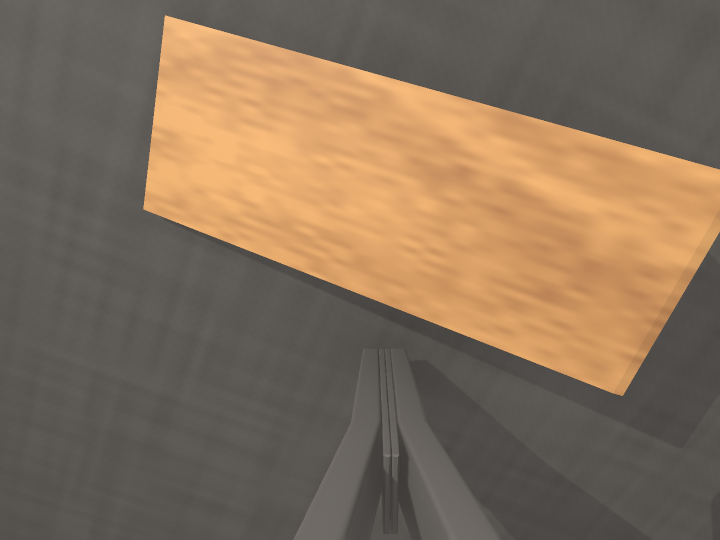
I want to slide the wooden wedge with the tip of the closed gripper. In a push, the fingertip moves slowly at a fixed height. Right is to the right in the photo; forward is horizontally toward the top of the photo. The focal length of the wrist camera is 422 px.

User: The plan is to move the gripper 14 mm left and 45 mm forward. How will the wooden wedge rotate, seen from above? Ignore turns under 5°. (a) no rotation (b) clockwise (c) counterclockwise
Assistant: b

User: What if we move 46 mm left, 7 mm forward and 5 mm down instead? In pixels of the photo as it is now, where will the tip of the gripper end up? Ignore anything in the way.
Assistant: (213, 345)
